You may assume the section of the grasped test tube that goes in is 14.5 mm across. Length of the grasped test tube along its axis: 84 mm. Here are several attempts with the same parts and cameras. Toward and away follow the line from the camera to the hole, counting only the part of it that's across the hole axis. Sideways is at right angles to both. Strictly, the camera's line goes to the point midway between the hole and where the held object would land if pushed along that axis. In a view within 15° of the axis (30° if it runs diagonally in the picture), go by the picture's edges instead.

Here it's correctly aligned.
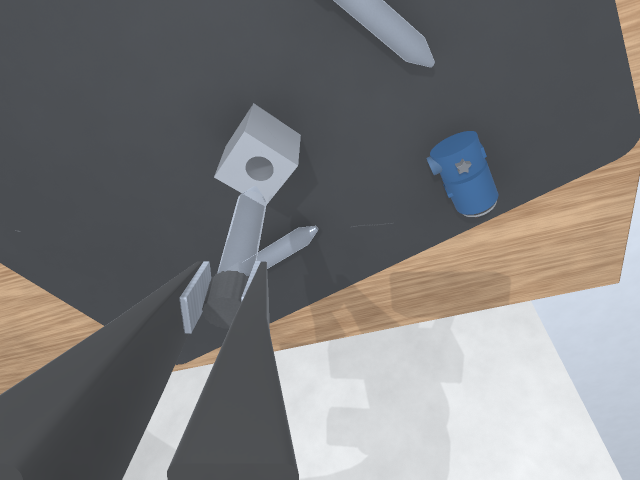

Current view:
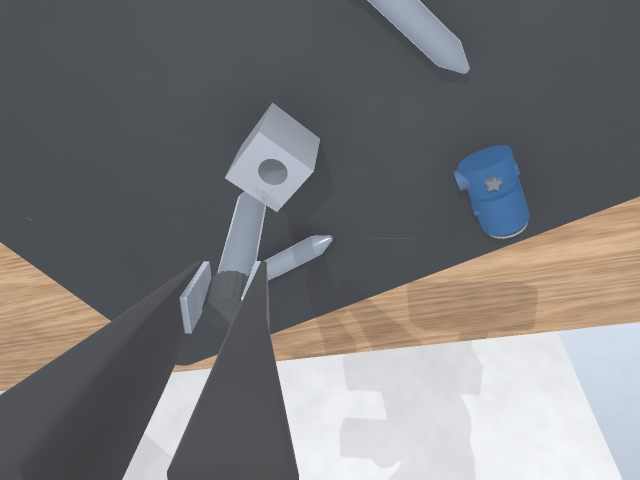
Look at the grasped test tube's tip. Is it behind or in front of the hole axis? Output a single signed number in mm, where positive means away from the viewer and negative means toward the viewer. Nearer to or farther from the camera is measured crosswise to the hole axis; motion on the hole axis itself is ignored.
8.5
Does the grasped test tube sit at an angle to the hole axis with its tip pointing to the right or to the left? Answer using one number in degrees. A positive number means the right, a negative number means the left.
-5
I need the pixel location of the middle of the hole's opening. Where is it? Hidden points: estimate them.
(272, 172)
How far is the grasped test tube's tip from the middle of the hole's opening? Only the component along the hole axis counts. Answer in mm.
8.1 mm

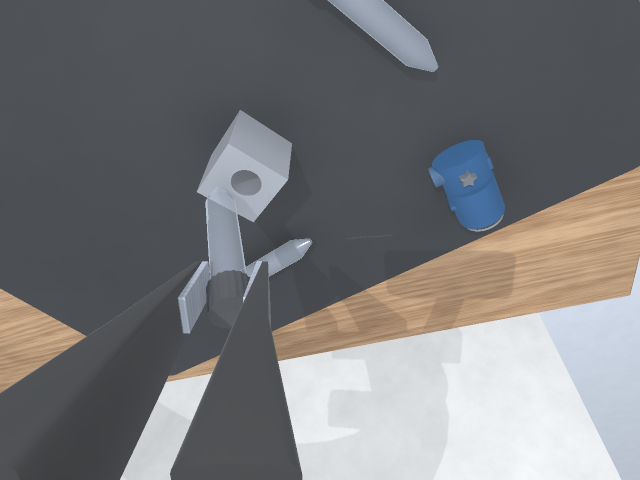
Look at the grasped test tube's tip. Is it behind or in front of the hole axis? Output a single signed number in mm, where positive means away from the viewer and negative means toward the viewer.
8.1
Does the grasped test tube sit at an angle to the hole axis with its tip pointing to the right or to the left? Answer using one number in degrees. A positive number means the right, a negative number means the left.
-13
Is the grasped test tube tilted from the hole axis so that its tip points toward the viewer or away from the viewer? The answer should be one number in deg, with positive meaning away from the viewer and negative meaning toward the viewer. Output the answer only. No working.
5
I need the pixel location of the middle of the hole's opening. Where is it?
(246, 183)
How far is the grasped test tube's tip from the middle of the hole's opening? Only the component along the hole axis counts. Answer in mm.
0.9 mm

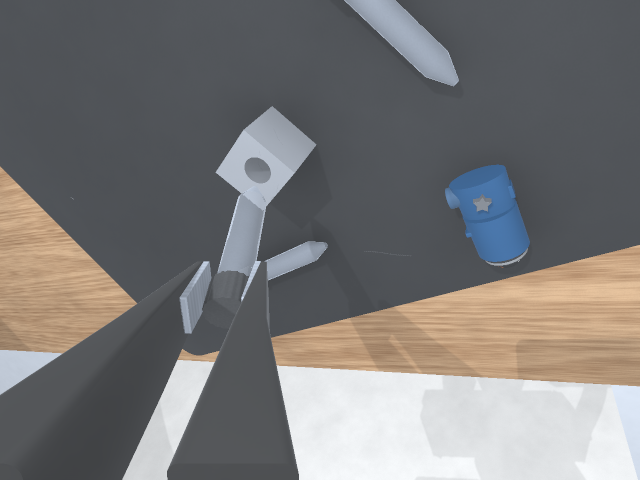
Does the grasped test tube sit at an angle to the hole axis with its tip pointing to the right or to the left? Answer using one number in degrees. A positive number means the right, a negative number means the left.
-15
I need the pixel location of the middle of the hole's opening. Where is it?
(257, 170)
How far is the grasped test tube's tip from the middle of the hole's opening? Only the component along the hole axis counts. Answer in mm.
14.1 mm

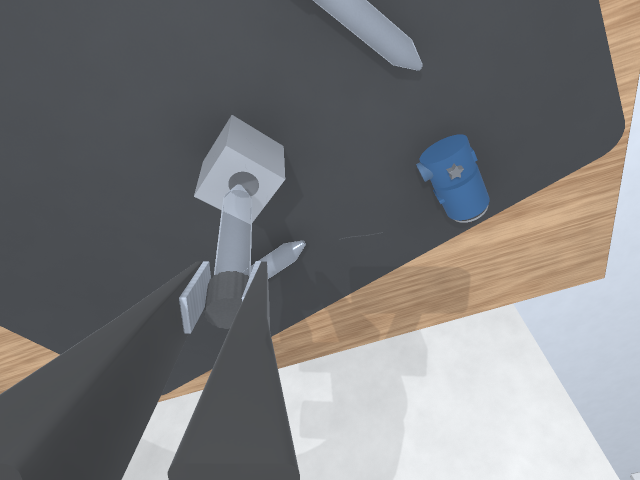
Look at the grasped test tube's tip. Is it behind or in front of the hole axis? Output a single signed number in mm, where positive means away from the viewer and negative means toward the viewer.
1.6
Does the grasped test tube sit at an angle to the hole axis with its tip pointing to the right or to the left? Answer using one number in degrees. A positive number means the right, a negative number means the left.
-1
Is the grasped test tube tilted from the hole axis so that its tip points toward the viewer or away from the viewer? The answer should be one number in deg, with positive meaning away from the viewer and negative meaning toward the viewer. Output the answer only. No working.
-2
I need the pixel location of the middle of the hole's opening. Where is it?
(243, 185)
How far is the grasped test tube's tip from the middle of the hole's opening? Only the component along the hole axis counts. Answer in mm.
0.2 mm

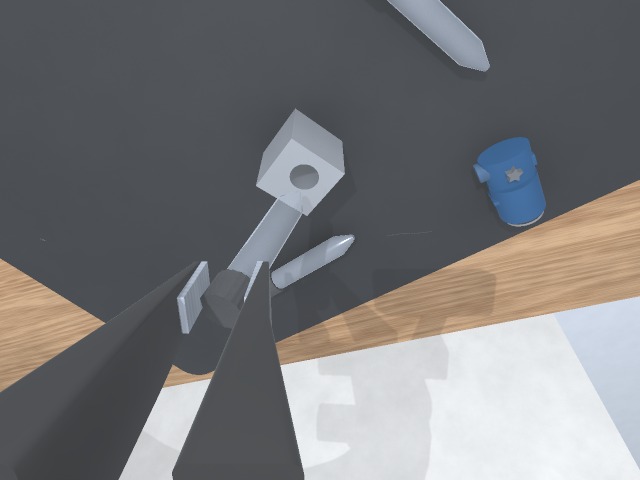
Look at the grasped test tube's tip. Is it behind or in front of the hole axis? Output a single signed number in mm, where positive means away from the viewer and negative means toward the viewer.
2.7
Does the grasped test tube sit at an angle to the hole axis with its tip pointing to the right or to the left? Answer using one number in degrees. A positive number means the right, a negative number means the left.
17
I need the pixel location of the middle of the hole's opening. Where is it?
(304, 177)
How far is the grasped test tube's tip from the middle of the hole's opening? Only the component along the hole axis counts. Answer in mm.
12.0 mm

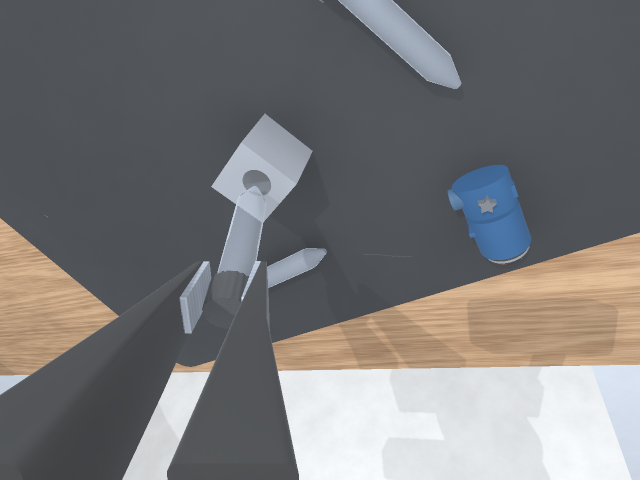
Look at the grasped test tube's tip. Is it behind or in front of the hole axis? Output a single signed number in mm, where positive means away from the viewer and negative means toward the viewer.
1.6
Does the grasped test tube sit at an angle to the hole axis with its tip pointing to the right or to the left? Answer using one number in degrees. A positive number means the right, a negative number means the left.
-11
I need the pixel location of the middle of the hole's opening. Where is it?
(256, 183)
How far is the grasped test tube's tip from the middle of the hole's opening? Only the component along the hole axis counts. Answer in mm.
3.0 mm

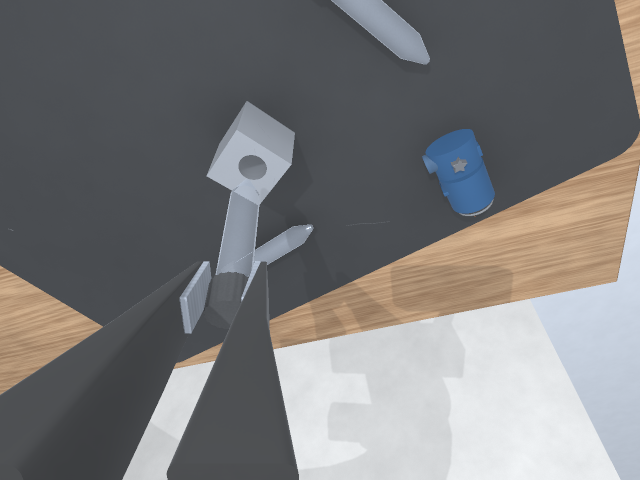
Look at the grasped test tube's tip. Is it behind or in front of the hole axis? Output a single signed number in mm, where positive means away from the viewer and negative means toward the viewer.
-2.5
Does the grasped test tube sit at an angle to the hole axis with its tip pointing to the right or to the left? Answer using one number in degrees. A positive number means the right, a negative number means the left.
-3
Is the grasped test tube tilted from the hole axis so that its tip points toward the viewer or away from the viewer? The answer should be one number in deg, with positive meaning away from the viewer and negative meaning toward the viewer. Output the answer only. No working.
-2
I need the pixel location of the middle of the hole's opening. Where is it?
(252, 167)
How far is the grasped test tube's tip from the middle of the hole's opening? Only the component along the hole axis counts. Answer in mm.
18.5 mm
